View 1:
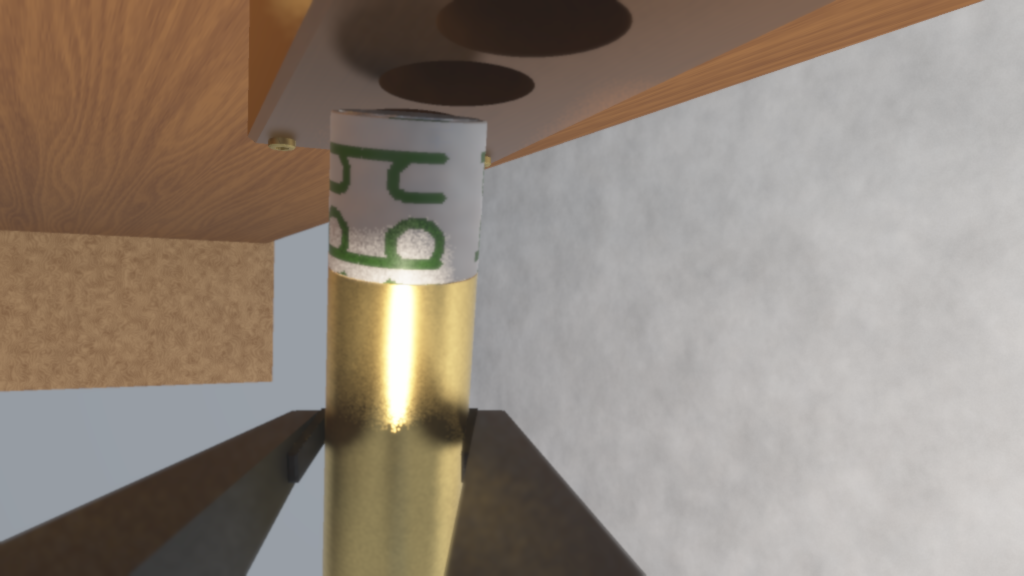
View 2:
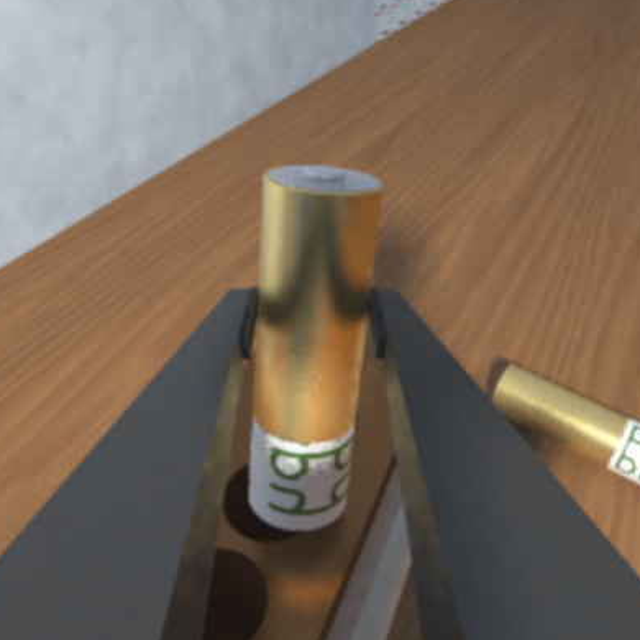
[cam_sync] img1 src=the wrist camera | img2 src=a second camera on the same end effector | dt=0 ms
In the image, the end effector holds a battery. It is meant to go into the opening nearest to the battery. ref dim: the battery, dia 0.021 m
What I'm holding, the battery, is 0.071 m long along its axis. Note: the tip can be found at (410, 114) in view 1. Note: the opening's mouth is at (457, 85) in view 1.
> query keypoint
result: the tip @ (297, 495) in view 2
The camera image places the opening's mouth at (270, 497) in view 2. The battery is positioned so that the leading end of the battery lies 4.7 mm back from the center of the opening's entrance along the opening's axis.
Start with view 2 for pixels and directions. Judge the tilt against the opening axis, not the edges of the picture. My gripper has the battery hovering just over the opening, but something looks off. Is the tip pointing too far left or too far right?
Too far left.
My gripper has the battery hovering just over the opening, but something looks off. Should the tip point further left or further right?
Further right.
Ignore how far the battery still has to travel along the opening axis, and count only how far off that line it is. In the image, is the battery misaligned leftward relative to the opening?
No
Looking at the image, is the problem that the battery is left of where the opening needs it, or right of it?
It's right of it.
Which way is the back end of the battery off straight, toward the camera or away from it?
Away from the camera, by 15.7°.
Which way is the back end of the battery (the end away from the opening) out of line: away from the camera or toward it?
Away from the camera
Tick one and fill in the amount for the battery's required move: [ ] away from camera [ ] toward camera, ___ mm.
Away from camera, 3.2 mm
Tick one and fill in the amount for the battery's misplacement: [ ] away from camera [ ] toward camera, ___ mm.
Toward camera, 3.2 mm
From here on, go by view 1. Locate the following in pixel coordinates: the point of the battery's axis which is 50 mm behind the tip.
(396, 453)
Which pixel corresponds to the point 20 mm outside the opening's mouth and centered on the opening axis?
(456, 228)
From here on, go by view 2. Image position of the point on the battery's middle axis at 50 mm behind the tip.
(315, 282)
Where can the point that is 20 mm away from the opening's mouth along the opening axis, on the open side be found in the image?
(267, 441)
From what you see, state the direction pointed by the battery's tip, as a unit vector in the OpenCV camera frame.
[-0.09, 0.92, 0.37]
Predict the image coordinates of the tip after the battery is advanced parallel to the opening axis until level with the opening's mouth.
(297, 508)
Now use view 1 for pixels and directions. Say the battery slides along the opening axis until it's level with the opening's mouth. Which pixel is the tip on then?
(410, 79)
